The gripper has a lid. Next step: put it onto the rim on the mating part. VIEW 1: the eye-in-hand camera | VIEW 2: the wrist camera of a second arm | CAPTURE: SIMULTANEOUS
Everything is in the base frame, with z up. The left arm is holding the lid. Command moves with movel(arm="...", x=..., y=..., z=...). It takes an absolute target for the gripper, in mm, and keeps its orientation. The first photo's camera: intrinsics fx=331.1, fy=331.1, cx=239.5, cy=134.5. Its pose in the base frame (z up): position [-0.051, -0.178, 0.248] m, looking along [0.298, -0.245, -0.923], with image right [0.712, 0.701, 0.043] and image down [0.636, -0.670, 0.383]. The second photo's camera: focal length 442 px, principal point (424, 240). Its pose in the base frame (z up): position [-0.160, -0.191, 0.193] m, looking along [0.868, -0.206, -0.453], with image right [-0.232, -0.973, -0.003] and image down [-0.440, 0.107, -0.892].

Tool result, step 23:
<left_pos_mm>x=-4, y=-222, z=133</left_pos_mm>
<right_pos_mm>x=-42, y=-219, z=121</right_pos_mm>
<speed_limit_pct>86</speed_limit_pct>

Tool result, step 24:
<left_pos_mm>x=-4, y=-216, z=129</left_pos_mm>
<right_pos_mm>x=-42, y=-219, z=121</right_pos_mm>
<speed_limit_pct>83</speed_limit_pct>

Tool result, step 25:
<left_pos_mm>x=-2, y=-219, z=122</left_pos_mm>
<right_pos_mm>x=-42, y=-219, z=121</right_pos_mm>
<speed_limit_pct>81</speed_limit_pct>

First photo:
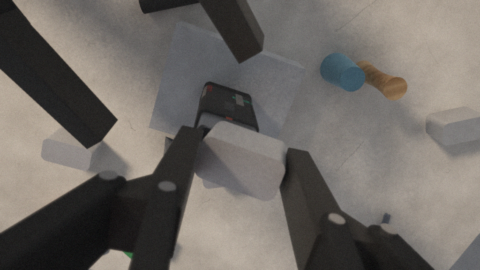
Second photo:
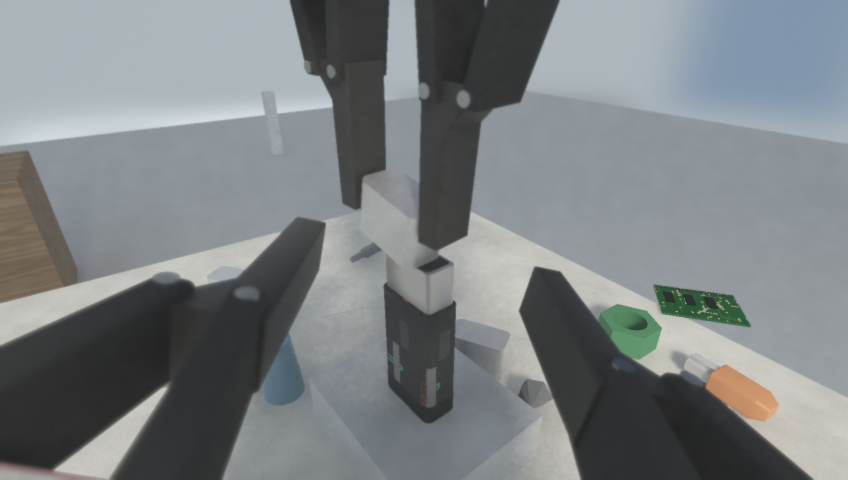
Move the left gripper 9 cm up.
movel(arm="left", x=-2, y=-219, z=212)
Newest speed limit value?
81%
